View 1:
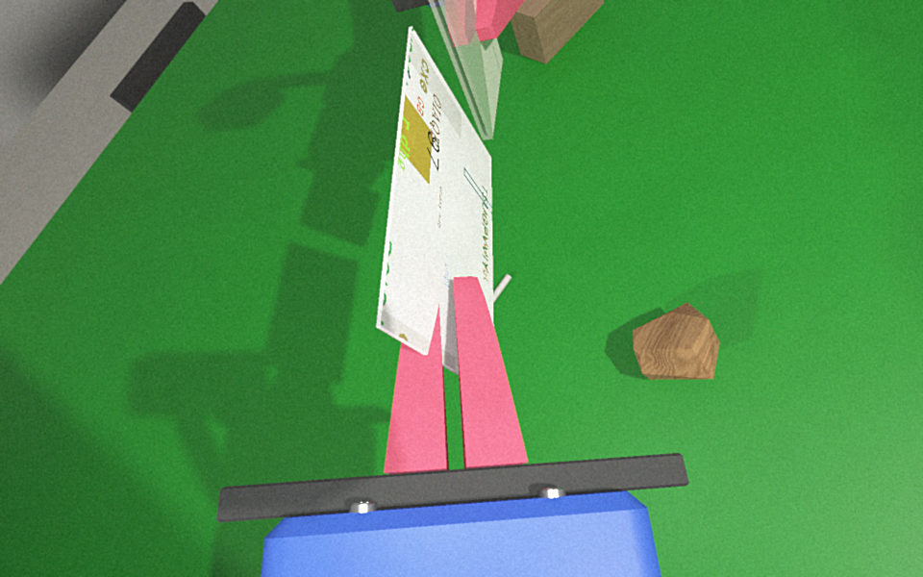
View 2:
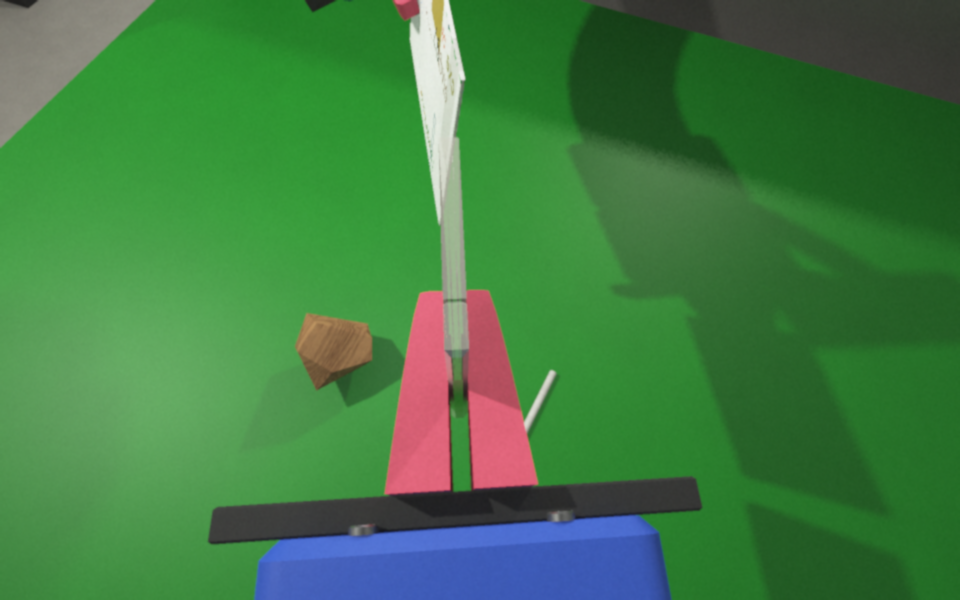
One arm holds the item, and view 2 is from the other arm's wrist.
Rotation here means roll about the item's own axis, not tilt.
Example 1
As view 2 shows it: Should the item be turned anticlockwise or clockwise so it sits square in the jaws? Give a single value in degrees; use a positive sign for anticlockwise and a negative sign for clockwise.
26
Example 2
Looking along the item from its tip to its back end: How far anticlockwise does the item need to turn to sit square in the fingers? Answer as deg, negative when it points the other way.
26
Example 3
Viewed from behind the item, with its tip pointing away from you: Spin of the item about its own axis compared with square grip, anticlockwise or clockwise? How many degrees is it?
Anticlockwise, 26 deg
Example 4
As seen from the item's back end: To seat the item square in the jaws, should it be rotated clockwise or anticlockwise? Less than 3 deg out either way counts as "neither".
Clockwise
